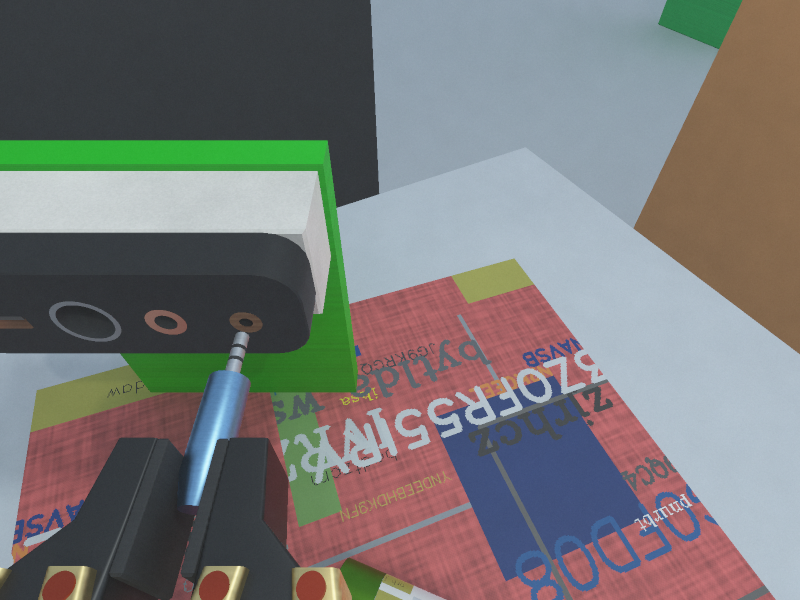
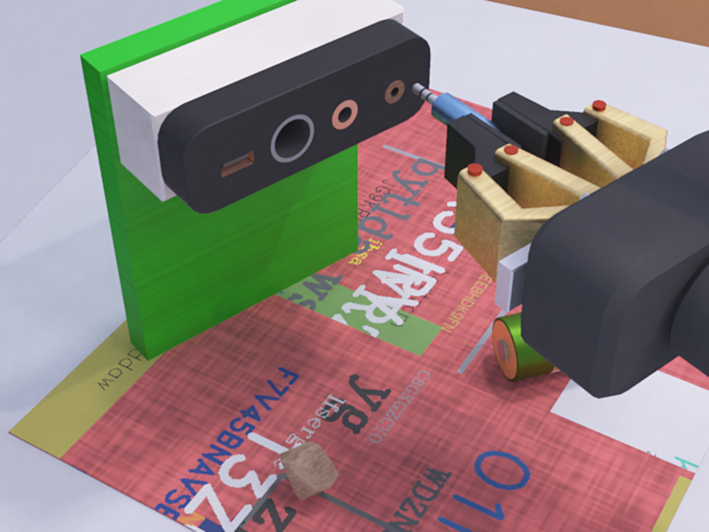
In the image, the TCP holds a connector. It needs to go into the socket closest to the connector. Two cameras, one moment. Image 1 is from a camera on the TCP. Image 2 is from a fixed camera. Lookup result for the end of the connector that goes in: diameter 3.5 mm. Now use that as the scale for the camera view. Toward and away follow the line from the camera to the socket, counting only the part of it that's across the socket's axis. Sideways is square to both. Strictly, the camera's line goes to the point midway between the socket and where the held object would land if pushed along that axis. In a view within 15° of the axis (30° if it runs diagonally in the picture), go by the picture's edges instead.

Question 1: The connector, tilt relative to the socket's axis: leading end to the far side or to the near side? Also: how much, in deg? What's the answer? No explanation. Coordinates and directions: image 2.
0°
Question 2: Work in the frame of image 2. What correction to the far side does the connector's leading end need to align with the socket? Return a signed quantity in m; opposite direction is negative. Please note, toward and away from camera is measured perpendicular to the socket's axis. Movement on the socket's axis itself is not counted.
+0.0021
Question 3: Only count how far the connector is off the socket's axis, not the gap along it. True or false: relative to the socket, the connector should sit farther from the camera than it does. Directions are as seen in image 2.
True
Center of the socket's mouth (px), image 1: [246, 322]
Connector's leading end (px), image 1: [242, 334]
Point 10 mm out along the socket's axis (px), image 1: [237, 352]
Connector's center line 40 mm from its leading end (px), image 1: [198, 492]
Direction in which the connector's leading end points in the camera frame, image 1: [0.00, -0.76, 0.65]
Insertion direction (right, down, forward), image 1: [0.00, -0.75, 0.66]
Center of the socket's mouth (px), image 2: [394, 91]
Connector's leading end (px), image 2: [414, 87]
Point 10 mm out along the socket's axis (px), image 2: [413, 104]
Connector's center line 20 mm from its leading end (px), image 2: [453, 113]
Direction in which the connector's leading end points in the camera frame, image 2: [-0.62, -0.53, 0.58]
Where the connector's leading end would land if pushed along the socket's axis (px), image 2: [399, 77]
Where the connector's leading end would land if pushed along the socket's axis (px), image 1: [249, 310]
